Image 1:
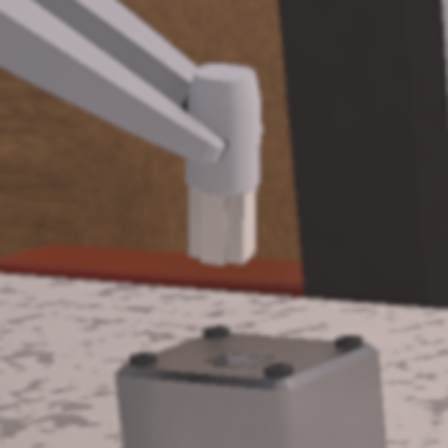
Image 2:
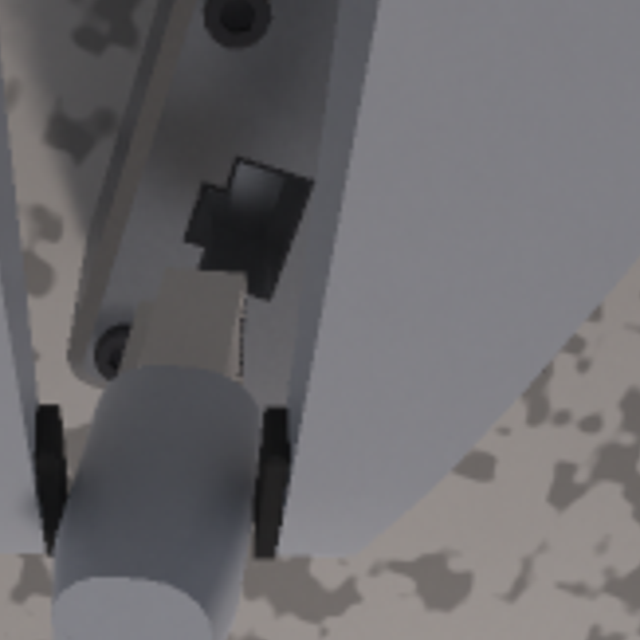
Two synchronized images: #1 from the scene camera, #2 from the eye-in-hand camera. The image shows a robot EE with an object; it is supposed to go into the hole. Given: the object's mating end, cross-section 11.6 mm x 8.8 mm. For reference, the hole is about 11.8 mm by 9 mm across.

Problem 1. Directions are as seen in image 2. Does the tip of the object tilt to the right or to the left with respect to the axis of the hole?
right
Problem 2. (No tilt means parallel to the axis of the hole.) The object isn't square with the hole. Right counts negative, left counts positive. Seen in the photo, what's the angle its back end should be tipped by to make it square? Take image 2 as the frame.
-8°
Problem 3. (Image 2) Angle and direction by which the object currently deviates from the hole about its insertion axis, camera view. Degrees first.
17° counterclockwise
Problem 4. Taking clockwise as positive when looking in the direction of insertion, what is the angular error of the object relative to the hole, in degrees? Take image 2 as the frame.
-17°
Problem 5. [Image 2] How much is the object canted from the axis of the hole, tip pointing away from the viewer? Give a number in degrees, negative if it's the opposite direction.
-9
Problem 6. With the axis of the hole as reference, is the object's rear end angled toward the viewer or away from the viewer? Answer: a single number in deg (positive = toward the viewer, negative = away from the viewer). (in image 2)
-9
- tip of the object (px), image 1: (221, 255)
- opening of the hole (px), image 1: (239, 359)
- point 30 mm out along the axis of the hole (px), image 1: (225, 217)
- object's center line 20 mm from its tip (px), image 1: (223, 161)
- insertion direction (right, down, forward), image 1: [0.06, 0.96, 0.25]
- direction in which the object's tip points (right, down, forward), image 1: [-0.07, 0.91, 0.41]
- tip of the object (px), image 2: (205, 328)
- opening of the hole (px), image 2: (253, 230)
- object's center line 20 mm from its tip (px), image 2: (170, 474)
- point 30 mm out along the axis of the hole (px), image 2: (262, 362)
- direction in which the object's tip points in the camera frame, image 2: [0.15, -0.64, 0.76]
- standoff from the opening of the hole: 23.0 mm
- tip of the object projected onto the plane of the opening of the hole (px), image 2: (205, 231)
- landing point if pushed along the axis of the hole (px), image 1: (232, 365)
